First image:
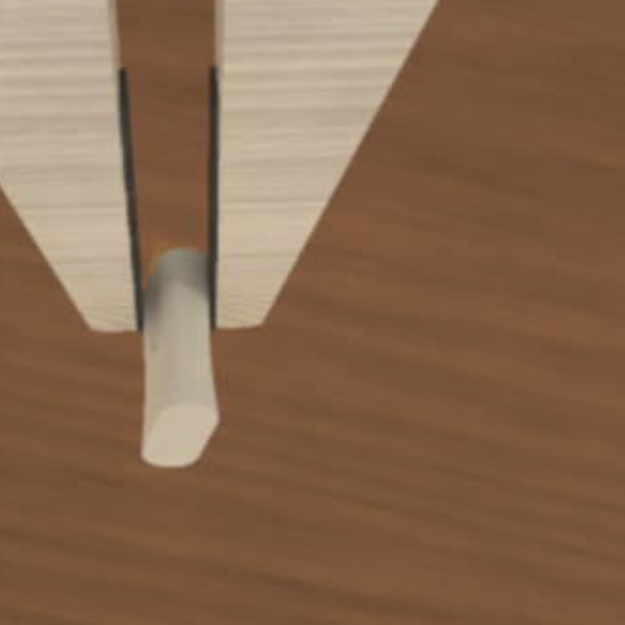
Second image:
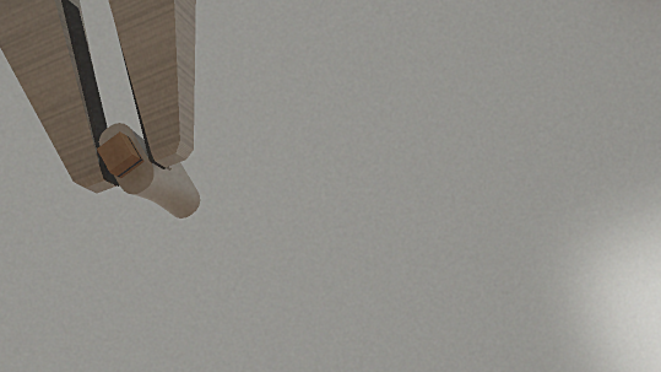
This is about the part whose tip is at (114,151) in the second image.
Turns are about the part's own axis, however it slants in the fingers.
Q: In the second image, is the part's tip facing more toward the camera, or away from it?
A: Toward

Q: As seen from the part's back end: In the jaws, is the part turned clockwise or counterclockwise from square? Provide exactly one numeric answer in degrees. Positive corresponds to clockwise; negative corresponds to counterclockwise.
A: +16
